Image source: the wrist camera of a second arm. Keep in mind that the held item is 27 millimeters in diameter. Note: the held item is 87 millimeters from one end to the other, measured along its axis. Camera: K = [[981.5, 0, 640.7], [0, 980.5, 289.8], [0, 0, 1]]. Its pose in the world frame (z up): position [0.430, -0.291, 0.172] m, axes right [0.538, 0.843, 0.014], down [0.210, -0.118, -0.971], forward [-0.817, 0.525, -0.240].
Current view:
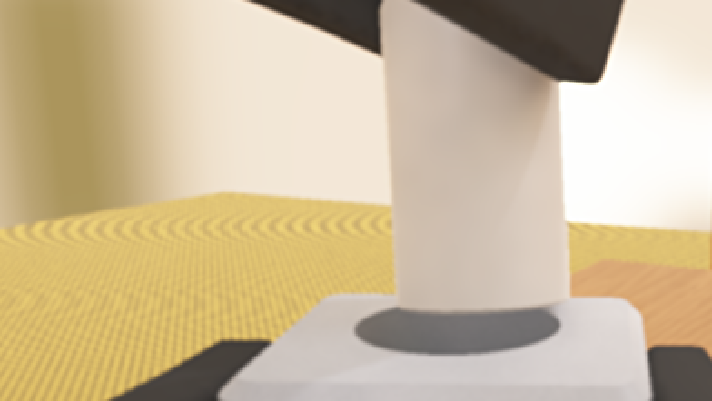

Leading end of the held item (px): (484, 303)
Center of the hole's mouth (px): (459, 324)
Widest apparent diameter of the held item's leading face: 166 px
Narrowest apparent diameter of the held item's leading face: 17 px
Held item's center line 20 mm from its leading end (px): (478, 176)
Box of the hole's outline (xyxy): [354, 299, 560, 355]
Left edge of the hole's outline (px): (354, 327)
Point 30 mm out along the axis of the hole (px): (455, 127)
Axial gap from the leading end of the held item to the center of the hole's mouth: 2.1 mm
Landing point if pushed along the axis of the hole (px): (484, 316)

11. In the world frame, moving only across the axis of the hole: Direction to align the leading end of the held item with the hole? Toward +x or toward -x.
+x

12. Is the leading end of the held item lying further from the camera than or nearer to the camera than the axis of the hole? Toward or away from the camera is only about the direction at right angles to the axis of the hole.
Further

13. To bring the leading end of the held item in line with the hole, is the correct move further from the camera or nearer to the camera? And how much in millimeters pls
4.7 mm nearer

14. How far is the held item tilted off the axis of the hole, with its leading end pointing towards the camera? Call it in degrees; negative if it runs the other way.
8.5

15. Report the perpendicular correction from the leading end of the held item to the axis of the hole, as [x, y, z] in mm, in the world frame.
[2.8, -5.4, 0.0]

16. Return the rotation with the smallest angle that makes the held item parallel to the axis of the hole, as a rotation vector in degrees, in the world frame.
[2, 9, 0]

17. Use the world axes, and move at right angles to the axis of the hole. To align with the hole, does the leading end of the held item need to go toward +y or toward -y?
-y
